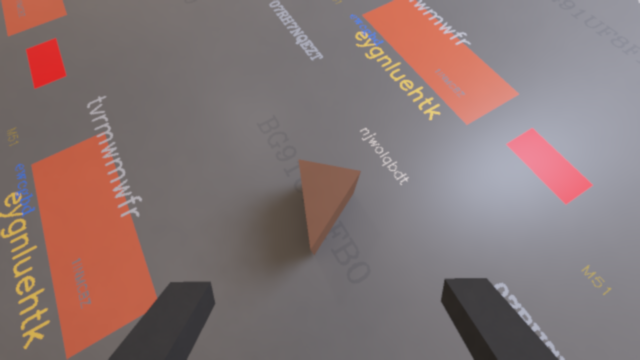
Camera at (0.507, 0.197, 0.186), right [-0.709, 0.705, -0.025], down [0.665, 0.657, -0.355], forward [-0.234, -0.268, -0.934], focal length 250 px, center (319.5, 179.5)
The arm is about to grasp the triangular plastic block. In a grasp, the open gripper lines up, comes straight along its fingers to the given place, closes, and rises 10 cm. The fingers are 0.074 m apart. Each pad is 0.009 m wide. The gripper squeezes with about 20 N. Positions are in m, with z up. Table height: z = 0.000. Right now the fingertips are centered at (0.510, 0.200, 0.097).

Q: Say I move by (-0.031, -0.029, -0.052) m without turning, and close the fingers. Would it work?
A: No

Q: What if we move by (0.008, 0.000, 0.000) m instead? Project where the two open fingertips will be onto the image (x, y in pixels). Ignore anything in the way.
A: (195, 308) and (425, 305)

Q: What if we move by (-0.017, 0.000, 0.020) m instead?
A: (235, 245) and (509, 241)
